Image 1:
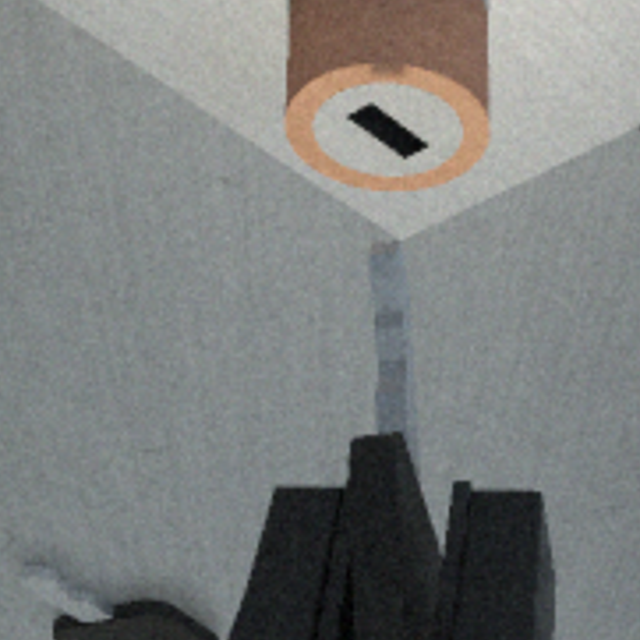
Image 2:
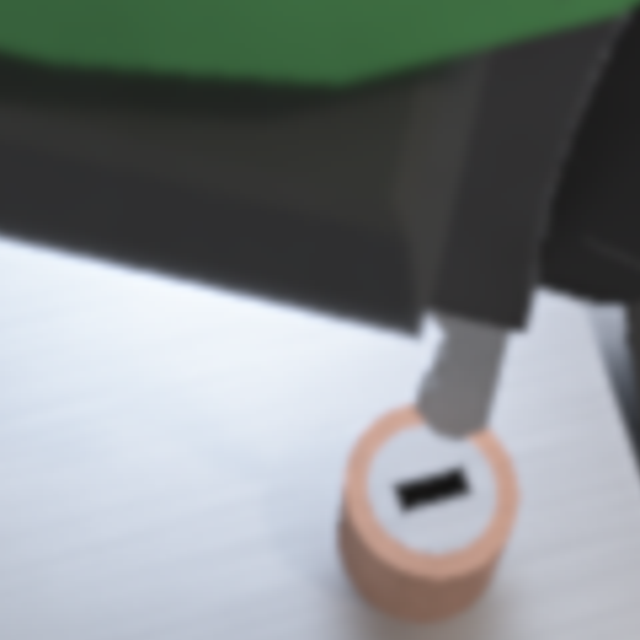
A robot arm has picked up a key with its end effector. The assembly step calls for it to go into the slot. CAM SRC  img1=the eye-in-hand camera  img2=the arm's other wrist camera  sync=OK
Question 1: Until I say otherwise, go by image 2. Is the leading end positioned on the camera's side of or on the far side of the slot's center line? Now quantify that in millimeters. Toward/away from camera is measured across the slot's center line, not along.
far side, 0.1 mm

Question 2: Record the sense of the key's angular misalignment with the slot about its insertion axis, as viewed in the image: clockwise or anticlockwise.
clockwise

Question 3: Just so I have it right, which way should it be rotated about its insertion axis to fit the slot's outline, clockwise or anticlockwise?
Anticlockwise
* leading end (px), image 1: [388, 249]
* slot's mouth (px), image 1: [388, 130]
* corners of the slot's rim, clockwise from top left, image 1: [345, 116], [371, 101], [430, 145], [404, 158]
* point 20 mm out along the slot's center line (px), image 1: [386, 327]
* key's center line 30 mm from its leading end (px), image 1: [405, 569]
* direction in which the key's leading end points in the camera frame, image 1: [-0.12, -0.87, 0.47]
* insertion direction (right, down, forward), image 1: [-0.07, -0.90, 0.44]
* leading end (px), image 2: [449, 427]
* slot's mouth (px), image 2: [432, 489]
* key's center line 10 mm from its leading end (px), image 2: [462, 360]
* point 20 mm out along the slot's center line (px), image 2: [461, 383]
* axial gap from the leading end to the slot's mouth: 12.3 mm
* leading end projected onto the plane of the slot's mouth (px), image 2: [432, 488]
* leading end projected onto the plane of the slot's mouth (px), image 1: [389, 130]
